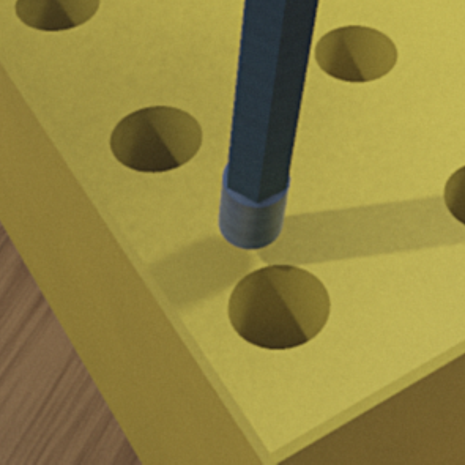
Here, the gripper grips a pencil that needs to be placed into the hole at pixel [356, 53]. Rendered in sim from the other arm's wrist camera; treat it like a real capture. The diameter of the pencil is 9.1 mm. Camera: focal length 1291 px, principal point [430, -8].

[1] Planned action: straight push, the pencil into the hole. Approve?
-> Not yet. Swing the pencil's top 5° left and 9° farther from the camera, pivoting on its bottom. Move the pencil 1.57 cm right and 4.17 cm farther from the camera. Then guide it straight in.
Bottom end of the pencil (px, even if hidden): [250, 224]
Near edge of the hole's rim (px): [356, 82]
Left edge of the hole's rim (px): [314, 52]
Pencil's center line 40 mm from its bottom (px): [273, 51]
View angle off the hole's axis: 47°
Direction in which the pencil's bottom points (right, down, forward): [-0.17, 0.64, 0.75]

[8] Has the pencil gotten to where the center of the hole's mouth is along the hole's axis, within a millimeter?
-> No
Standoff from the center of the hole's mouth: 0.59 cm
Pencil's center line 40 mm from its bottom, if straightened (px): [245, 11]
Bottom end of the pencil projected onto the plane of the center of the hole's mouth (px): [250, 251]
